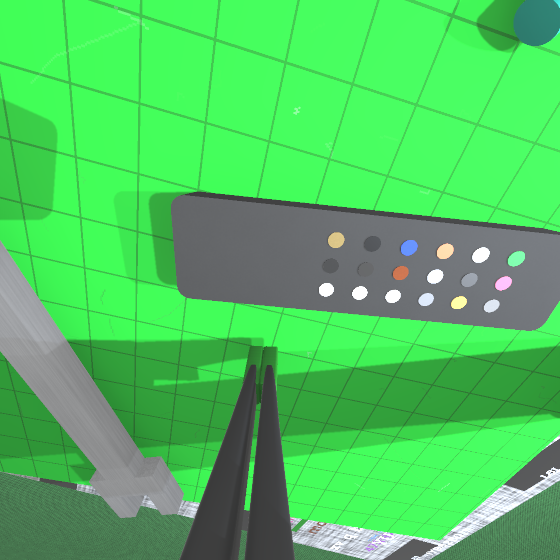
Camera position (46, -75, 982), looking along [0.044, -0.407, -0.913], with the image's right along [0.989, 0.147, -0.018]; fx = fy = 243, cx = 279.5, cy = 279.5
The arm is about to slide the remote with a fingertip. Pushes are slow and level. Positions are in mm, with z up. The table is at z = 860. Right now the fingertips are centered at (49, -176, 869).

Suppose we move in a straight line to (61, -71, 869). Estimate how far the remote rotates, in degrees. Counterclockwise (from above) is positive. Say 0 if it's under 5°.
-40
